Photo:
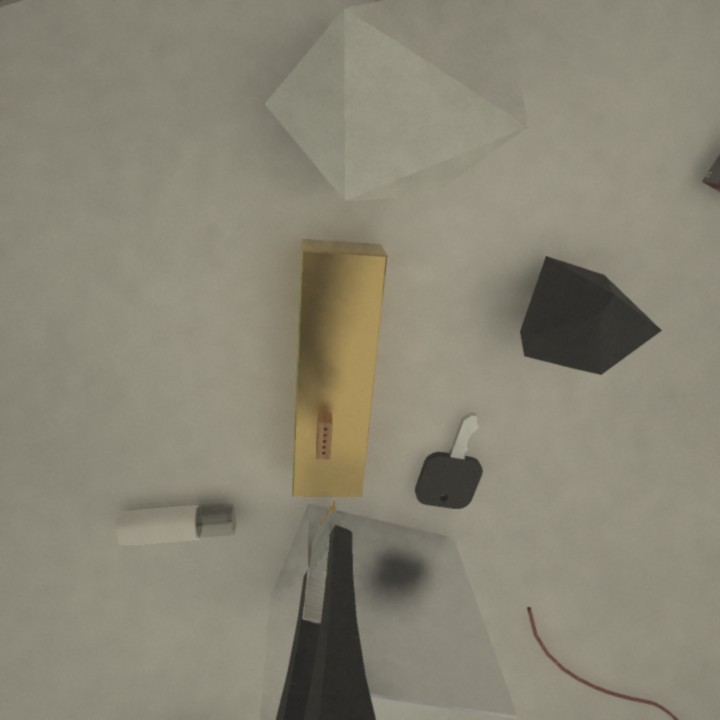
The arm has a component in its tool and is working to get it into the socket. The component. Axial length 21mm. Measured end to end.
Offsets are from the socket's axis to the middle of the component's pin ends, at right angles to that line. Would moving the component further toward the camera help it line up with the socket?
Yes
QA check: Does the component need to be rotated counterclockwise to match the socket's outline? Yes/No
Yes
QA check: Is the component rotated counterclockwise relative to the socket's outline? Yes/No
No
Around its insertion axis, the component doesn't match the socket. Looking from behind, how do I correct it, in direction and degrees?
Counter-clockwise by 21°
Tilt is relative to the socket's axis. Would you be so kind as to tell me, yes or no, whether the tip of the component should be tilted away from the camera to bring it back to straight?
Yes
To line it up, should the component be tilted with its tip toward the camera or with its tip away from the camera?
Tilt it 2° with its tip away from the camera.
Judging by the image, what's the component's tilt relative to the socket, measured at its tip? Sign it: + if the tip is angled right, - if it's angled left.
5°
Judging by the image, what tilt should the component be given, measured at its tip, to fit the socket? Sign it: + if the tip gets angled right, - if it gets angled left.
-5°
